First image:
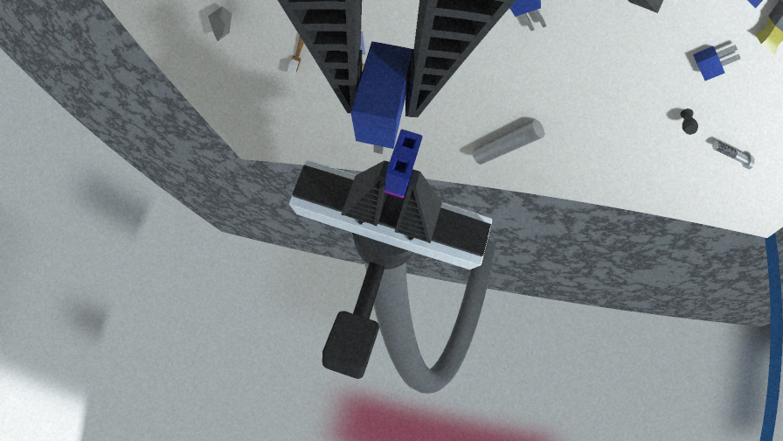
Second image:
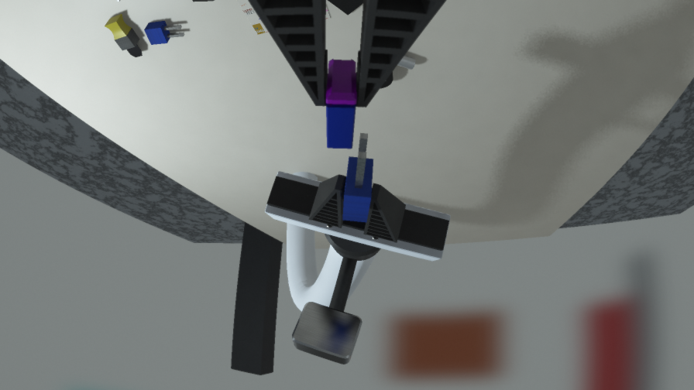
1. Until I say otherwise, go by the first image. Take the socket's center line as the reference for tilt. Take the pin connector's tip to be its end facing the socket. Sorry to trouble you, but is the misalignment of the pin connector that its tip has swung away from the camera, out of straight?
Yes

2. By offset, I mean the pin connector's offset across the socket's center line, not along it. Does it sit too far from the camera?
Yes.

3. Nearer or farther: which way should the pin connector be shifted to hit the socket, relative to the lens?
Nearer

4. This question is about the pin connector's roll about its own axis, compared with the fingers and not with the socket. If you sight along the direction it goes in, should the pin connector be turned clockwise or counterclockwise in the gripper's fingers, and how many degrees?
Counterclockwise, 9.5 degrees

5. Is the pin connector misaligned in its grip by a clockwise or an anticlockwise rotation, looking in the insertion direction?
Clockwise

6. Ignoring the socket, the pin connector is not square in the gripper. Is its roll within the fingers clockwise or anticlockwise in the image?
Clockwise

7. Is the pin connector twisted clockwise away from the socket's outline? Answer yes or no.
No

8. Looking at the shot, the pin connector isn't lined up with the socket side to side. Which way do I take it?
Right

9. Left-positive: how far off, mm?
10.4 mm
